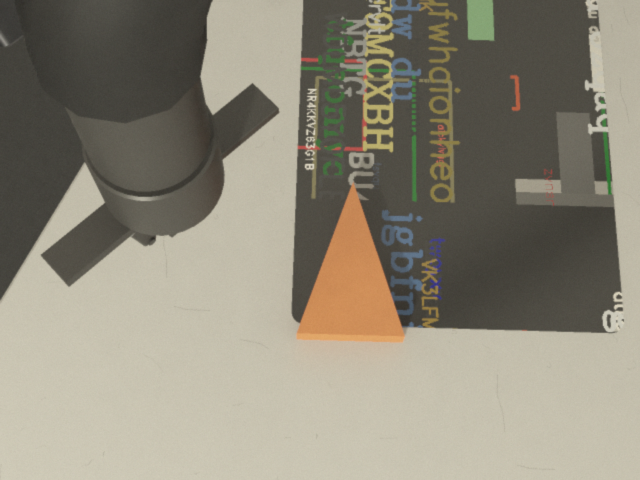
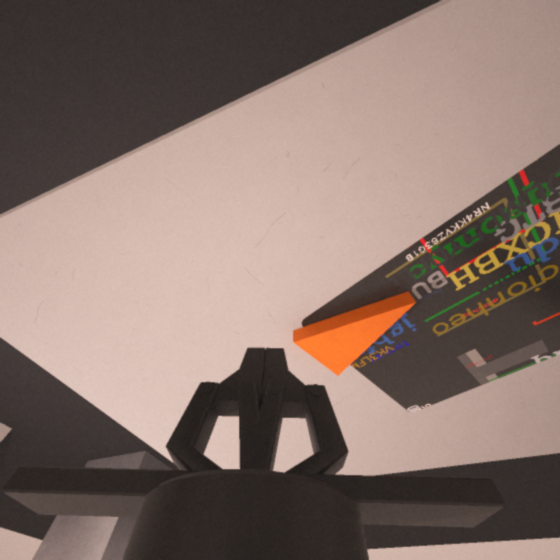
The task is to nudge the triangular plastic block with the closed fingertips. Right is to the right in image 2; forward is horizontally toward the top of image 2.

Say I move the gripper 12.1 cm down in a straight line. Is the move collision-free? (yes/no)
no
